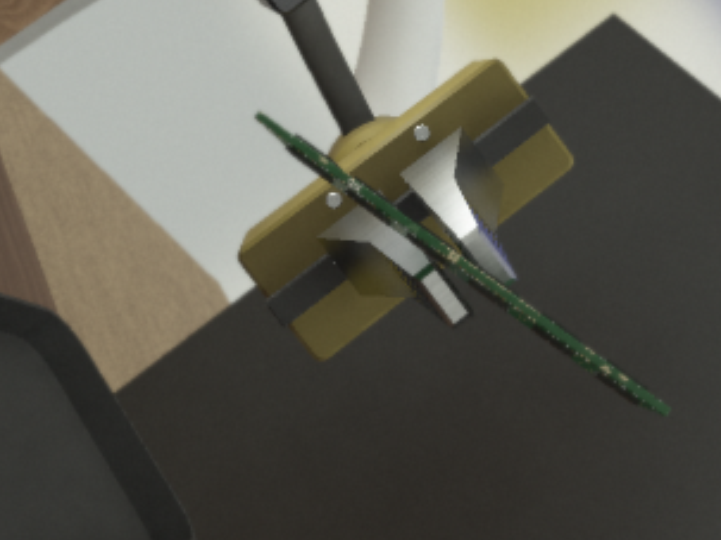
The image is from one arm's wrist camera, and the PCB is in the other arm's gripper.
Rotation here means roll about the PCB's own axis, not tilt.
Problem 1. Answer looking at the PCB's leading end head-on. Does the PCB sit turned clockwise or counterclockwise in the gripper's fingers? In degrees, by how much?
Counterclockwise, 17 degrees
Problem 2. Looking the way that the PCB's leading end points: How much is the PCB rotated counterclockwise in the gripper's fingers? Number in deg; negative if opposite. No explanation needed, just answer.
-17
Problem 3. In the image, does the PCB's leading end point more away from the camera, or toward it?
Toward
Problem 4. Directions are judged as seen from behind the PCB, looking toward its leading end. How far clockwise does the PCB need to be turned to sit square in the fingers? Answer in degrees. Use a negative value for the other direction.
-17
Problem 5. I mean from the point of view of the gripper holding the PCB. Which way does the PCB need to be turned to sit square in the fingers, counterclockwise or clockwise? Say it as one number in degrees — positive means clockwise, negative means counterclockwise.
-17
